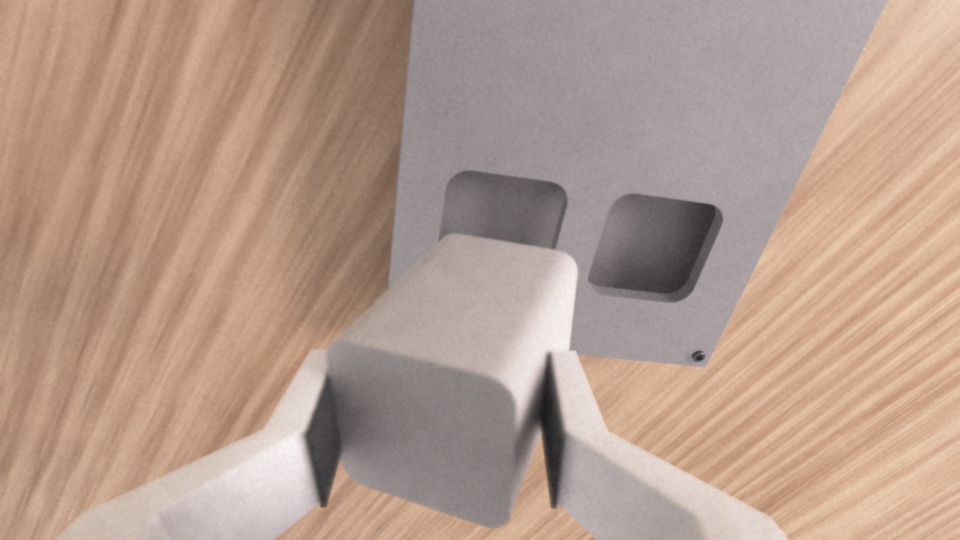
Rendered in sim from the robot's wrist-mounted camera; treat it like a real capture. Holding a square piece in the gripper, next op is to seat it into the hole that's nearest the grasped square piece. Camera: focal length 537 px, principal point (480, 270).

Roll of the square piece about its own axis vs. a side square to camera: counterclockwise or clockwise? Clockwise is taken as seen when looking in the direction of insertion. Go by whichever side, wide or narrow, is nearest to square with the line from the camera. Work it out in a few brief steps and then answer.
Across its leading end, its midline runs from (440, 292) to (572, 318)
Square to the camera, that would run from (445, 267) to (562, 342)
So it's rolled about 25° counterclockwise
Final answer: counterclockwise
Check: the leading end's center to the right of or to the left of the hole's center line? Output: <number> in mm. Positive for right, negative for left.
-2.1
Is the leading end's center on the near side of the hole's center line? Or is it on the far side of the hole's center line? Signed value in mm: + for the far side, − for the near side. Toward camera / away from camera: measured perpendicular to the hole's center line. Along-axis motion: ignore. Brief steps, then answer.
Leading end at (503, 304), hole at (500, 232)
Gap along the axis ≈ 44.8 mm
Pushed straight in, it lands at (491, 220)
Its miss has a component of 12.5 px to the near side
Scale that way ≈ 2.91 px/mm
Offset = 12.5 / 2.91 = 4.3 mm
Final answer: -4.3
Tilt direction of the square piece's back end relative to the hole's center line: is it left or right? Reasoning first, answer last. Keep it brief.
Leading end at (503, 304)
30 mm back along its center line: (454, 382)
If it were straight, that would be at (516, 397)
The difference has a component of 59.7 px left
At about 5.34 px/mm, that's 59.7 / 5.34 = 11.2 mm
Its back end leans asin(11.2 / 30) = 22° that way, so its leading end points right
Final answer: left
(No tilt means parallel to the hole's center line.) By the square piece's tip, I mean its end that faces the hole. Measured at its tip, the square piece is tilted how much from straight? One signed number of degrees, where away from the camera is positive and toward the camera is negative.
+8°
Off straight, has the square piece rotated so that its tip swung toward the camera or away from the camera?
Away from the camera
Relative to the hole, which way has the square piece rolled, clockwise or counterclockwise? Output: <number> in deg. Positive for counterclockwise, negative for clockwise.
9
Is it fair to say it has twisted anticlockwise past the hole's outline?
Yes
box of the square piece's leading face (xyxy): [438, 230, 579, 376]
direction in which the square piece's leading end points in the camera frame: [0.35, -0.43, 0.83]
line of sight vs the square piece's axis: 35°
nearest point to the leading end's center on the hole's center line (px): (514, 318)
